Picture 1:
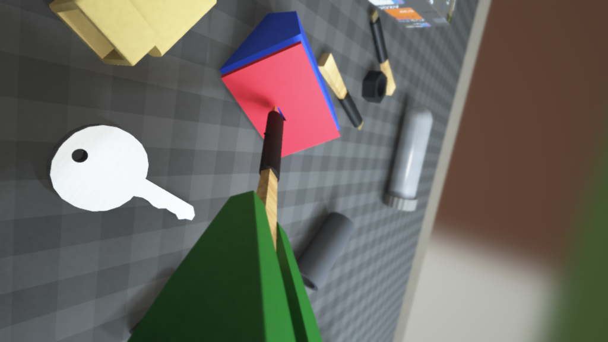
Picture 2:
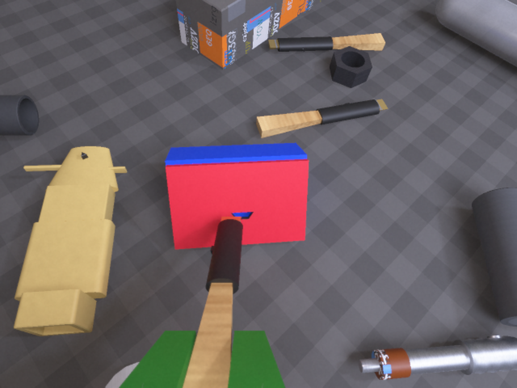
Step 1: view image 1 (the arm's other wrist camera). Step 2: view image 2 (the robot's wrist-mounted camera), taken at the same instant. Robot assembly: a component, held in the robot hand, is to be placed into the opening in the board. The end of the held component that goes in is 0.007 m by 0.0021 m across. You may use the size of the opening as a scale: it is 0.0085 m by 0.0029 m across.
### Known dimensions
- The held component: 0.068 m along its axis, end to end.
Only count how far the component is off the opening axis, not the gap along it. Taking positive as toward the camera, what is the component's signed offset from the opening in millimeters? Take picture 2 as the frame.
+1 mm
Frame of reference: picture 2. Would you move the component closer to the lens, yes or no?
No
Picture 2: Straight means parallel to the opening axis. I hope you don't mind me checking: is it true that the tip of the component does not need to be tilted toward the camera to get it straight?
Yes
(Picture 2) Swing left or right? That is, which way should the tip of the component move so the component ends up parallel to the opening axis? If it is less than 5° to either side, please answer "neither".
left
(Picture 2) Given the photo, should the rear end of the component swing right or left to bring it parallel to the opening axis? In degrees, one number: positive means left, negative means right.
-8
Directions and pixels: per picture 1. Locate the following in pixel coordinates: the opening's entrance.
(279, 115)
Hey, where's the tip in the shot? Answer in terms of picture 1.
(276, 112)
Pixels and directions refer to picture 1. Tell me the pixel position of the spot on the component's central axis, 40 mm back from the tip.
(268, 182)
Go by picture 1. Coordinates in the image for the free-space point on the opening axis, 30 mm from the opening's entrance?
(284, 167)
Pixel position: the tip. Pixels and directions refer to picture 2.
(231, 218)
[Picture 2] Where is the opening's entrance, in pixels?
(242, 215)
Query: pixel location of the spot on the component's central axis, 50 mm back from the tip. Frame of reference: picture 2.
(216, 326)
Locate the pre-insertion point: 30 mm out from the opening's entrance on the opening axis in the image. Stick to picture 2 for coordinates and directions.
(250, 259)
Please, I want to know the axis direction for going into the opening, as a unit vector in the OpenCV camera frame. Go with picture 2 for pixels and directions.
[-0.12, -0.37, 0.92]
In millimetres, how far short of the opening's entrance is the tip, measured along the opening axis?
3 mm
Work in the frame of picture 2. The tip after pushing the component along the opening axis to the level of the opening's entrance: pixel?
(231, 215)
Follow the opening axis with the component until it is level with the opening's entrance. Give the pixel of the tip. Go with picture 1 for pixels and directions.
(276, 107)
